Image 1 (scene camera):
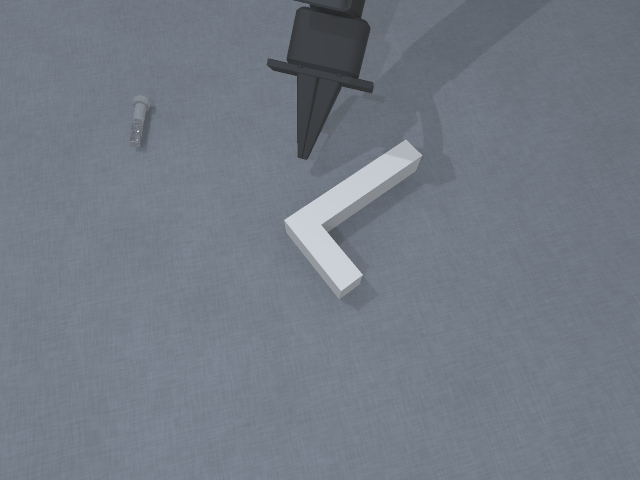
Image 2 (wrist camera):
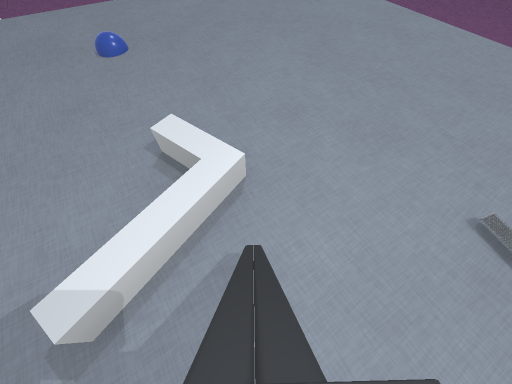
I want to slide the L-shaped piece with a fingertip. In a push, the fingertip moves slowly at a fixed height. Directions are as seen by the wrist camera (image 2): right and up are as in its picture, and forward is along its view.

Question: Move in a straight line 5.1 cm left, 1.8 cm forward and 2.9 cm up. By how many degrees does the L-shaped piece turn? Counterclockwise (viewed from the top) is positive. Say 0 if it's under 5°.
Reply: 0

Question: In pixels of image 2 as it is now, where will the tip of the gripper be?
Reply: [176, 196]

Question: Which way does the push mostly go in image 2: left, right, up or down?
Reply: left

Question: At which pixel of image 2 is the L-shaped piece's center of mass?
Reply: [175, 198]

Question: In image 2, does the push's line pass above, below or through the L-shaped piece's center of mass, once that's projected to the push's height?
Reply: Through it
